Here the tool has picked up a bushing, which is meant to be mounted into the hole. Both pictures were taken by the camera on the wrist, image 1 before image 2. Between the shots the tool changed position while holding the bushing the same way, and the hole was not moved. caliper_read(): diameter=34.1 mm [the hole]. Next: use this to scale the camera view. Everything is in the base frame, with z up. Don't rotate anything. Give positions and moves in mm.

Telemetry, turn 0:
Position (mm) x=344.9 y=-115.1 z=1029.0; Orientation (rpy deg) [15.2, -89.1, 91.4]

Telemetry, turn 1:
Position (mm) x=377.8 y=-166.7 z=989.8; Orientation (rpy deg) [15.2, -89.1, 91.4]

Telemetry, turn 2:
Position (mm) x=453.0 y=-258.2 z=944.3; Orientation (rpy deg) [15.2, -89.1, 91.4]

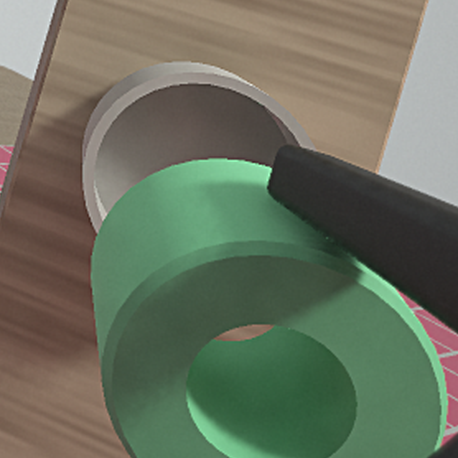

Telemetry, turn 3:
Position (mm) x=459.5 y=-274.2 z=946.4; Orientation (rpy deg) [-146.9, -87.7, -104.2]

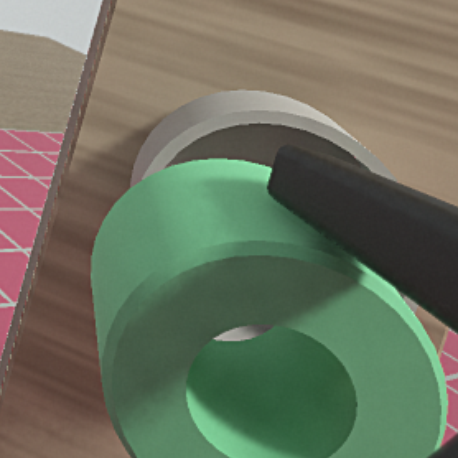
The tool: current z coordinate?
946.4
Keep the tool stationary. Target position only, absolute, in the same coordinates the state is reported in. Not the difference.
x=459.5 y=-274.2 z=946.4
